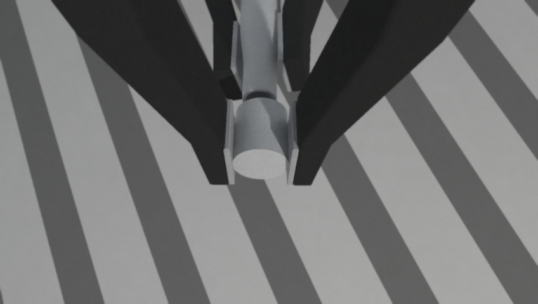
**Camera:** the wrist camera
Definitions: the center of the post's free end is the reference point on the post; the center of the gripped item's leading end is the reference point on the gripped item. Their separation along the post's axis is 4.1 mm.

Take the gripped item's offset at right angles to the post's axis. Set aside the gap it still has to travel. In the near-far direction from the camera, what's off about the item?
It's too far from the camera.
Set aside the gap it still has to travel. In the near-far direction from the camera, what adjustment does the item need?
Move it nearer the camera.
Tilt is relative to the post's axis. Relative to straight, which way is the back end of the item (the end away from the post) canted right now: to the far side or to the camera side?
Camera side
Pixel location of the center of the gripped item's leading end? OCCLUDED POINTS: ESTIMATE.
[261, 114]
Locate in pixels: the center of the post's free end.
[259, 100]
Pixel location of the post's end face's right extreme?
[277, 100]
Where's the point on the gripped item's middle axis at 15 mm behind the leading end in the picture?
[260, 155]
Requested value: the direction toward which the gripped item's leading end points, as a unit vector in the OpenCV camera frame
[0.01, -0.83, 0.56]
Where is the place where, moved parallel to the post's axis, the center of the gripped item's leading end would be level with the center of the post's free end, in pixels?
[261, 103]
